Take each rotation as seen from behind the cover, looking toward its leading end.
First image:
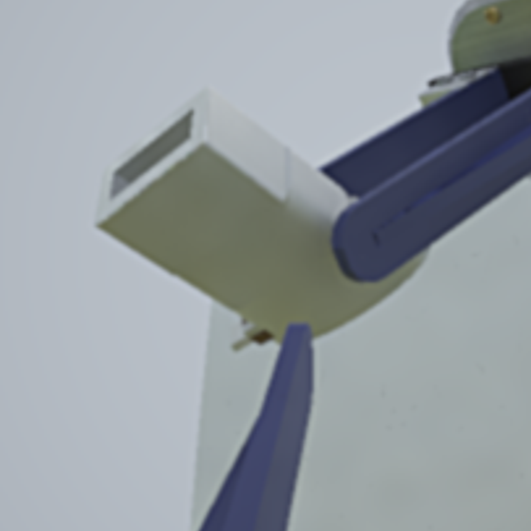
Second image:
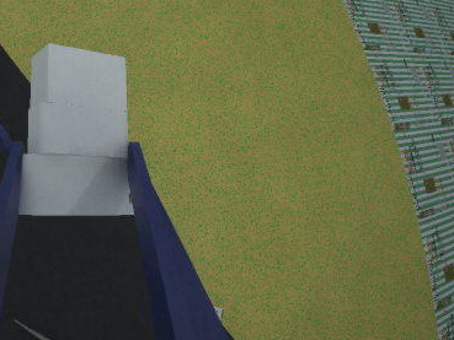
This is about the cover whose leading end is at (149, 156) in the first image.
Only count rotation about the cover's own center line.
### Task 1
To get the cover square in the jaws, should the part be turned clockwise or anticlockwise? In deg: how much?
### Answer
28 deg anticlockwise

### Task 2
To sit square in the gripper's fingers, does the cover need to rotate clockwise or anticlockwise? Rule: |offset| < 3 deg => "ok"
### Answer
anticlockwise
